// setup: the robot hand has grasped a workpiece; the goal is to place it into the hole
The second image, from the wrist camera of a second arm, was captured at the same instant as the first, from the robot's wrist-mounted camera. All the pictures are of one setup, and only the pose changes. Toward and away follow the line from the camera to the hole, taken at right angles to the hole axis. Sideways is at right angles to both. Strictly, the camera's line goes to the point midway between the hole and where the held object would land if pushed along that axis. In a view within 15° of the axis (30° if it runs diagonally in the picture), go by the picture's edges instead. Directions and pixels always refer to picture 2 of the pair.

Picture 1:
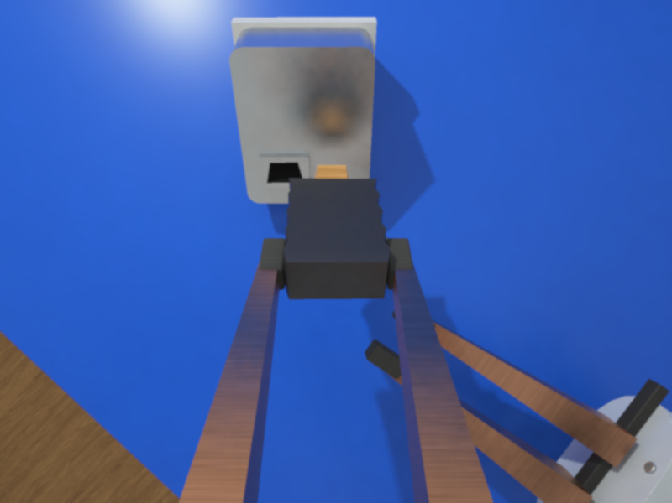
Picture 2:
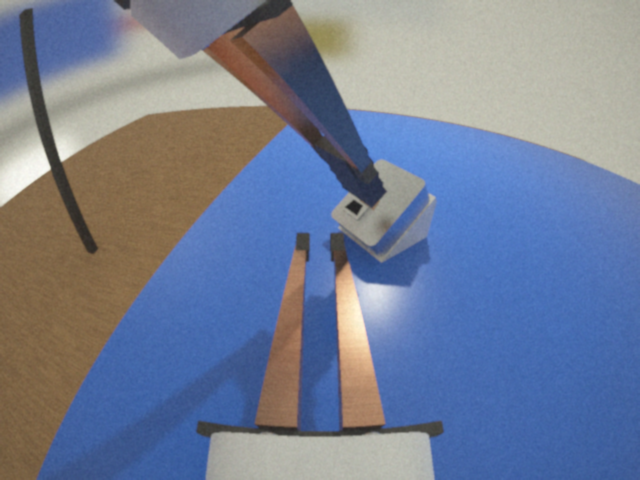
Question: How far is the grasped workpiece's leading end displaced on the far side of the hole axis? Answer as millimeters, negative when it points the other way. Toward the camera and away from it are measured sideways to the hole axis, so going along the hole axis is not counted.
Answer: -19
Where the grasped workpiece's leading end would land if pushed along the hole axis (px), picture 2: (377, 211)

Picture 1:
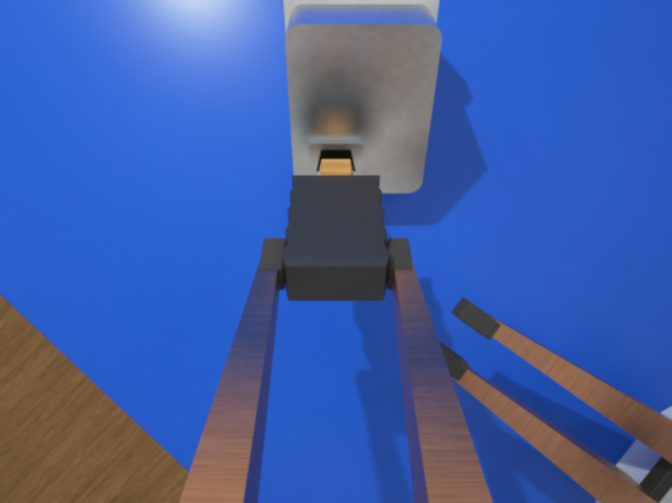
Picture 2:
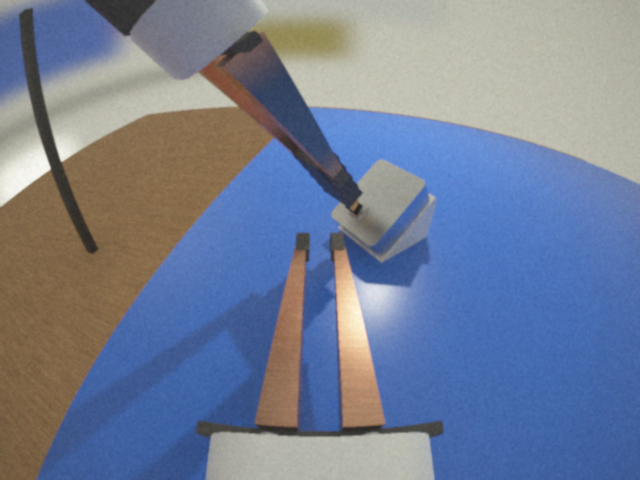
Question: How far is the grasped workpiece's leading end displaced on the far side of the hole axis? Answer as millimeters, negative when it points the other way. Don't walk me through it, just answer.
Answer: 0
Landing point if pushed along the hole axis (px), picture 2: (354, 206)

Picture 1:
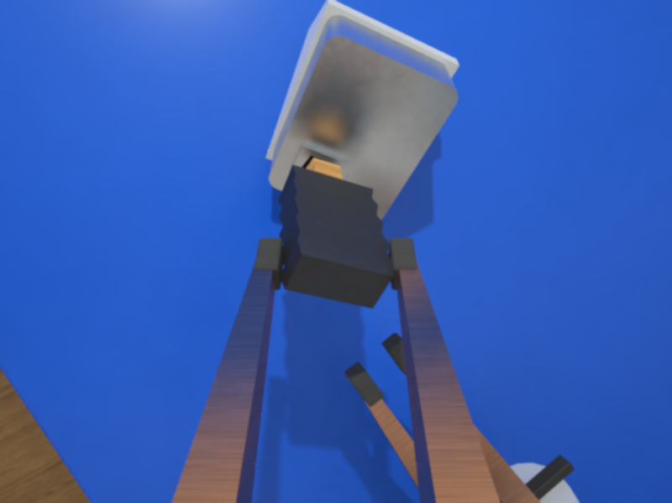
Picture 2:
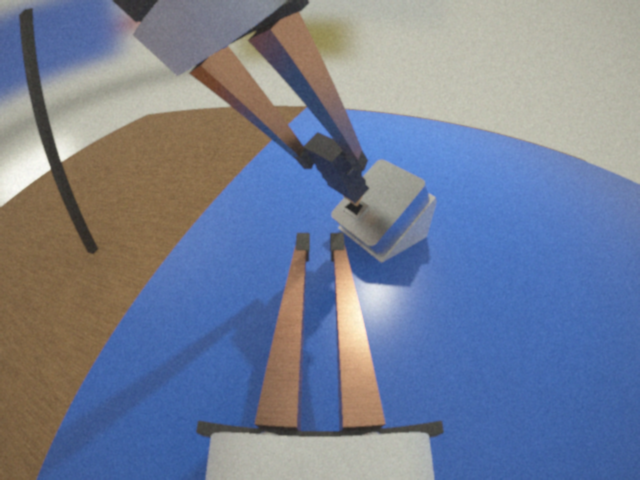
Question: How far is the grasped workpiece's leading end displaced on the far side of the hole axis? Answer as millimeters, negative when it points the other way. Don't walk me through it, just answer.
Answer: +2
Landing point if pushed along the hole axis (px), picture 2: (357, 202)

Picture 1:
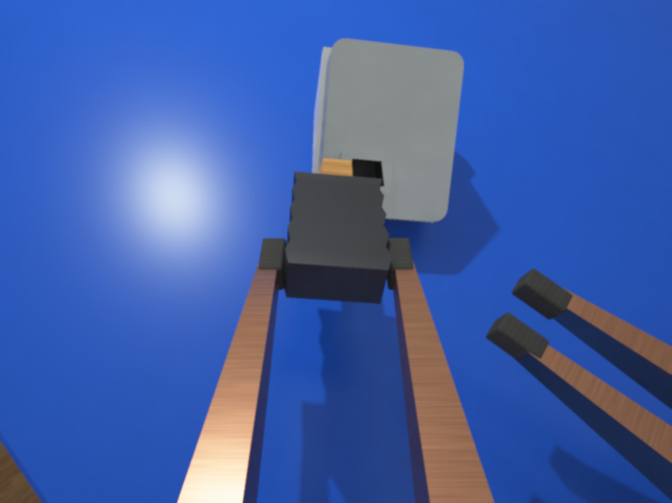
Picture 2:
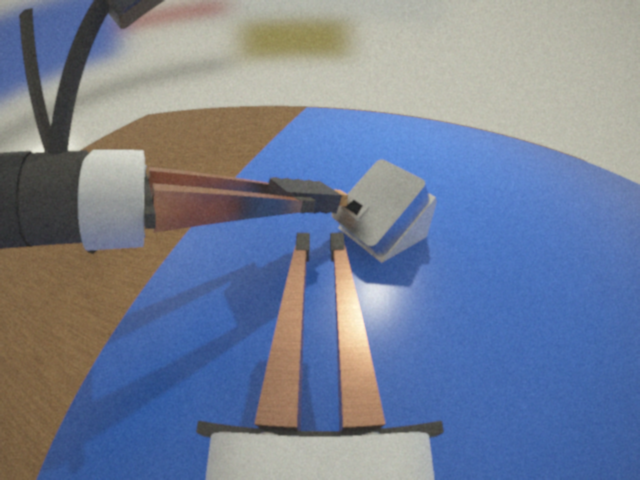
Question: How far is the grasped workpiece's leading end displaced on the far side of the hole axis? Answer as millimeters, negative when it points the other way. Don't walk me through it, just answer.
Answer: +14
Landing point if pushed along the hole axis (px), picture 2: (344, 200)
